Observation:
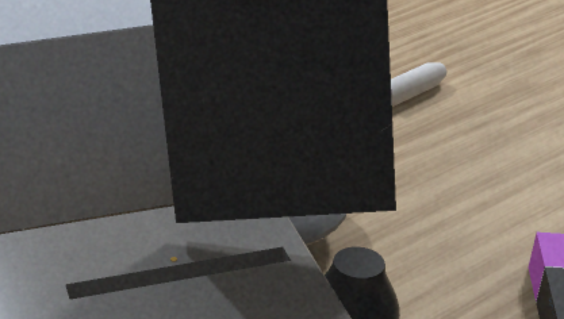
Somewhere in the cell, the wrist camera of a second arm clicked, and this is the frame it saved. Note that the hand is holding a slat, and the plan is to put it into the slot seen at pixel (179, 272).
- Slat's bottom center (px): (284, 214)
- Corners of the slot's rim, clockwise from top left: (65, 284), (282, 246), (291, 260), (69, 299)
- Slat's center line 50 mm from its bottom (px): (271, 55)
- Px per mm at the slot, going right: 3.2
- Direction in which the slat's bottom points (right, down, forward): [0.11, 0.94, 0.32]
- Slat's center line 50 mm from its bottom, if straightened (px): (293, 71)
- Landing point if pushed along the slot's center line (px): (282, 241)
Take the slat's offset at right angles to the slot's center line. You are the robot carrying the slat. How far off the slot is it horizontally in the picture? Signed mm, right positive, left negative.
+32.1 mm
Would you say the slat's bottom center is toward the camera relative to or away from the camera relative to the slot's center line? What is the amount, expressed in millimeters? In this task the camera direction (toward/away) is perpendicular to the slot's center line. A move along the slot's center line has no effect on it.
Away, 17.2 mm
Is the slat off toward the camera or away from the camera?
away from the camera
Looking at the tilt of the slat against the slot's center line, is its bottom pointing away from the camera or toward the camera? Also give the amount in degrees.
Toward, 17 deg
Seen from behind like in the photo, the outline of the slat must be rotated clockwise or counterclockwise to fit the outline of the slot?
counterclockwise
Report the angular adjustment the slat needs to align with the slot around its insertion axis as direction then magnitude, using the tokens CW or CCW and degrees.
CCW 22
